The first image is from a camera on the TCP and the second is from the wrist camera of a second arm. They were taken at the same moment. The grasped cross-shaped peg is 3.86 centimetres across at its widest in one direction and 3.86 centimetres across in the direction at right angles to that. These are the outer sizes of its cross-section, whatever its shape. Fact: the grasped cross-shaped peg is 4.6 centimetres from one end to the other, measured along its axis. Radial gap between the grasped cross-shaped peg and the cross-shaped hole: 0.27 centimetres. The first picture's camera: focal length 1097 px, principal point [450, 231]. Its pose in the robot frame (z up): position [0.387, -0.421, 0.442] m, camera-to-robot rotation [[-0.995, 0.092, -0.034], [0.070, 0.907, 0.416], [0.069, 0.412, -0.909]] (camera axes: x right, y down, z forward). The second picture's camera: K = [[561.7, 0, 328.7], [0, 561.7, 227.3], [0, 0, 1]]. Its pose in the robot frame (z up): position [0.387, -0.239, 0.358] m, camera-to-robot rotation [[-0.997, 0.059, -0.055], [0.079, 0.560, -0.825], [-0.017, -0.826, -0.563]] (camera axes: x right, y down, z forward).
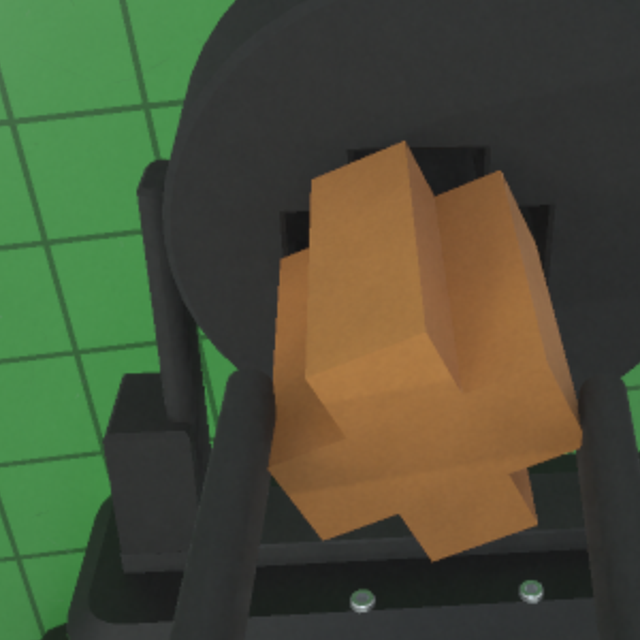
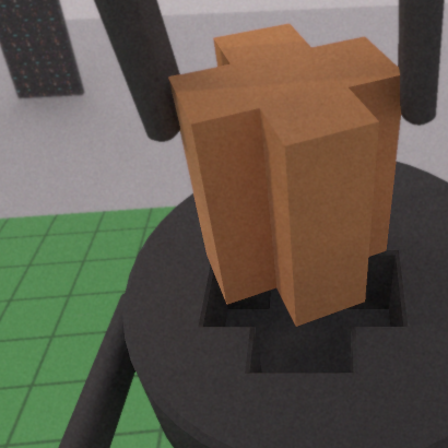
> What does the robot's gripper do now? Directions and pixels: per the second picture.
Twist the grasped cross-shaped peg 24.3° clockwise, as seen from its rear end. Move the grasped cross-shaped peg 6.1 mm closer to the camera. Then slide it straight in.

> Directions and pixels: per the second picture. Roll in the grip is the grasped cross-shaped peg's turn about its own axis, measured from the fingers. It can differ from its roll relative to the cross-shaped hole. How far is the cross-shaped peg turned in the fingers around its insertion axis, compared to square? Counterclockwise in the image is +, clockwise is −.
24.4°

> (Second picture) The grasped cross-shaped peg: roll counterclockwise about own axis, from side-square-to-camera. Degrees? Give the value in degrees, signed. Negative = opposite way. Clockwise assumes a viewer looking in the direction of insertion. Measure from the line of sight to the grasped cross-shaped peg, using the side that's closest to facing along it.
+19.8
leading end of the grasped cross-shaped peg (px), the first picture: [409, 251]
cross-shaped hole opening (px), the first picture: [418, 263]
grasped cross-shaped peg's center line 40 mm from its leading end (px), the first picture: [426, 425]
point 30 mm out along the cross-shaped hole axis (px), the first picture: [430, 383]
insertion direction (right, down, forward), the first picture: [-0.08, -0.57, 0.82]
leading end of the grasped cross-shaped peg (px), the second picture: [296, 252]
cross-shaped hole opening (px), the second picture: [304, 286]
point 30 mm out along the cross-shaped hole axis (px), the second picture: [299, 187]
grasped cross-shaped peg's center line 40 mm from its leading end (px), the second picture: [289, 102]
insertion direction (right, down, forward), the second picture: [0.00, 0.71, 0.70]
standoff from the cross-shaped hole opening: 5.0 mm
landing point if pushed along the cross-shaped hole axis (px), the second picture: [297, 266]
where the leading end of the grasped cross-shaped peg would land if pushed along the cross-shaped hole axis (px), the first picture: [407, 234]

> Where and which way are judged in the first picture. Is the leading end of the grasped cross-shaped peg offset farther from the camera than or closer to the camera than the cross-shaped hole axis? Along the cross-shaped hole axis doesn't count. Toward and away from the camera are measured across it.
closer

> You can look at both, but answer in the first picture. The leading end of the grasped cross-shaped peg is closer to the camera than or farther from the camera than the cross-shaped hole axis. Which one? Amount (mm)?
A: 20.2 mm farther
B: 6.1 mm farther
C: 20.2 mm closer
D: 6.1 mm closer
D
